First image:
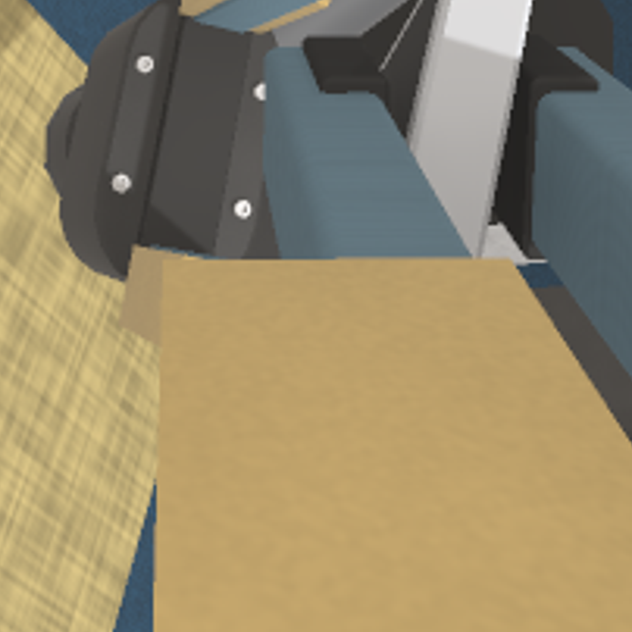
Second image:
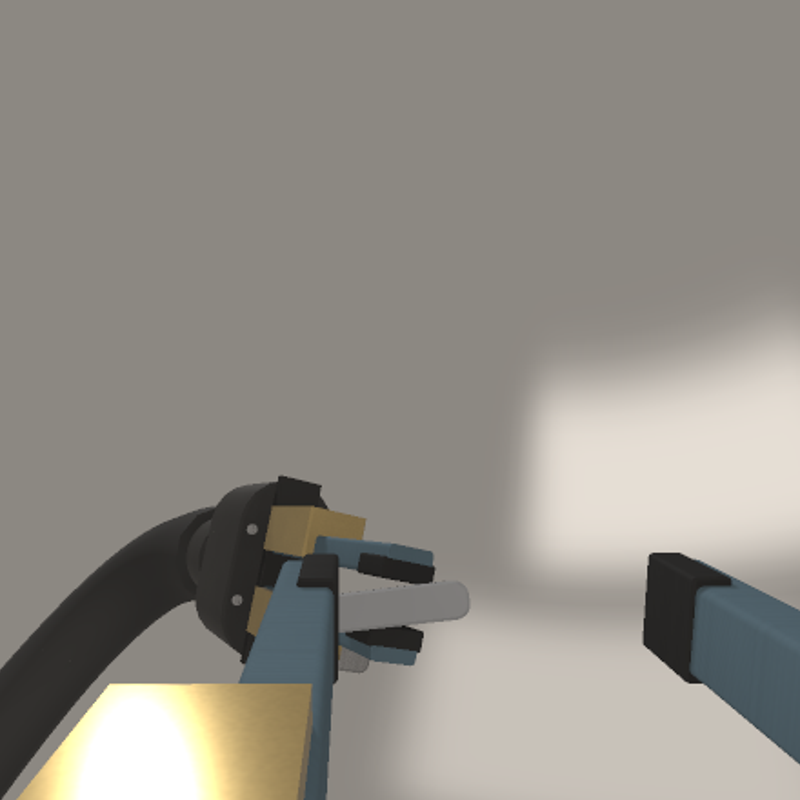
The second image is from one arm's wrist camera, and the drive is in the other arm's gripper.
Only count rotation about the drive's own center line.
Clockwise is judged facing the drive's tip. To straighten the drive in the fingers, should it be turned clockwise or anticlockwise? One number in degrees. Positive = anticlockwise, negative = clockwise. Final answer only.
-18
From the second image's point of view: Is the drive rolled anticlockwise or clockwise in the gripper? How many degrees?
18 degrees anticlockwise
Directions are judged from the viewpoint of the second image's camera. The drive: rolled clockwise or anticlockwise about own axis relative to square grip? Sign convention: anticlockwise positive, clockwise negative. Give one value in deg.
18
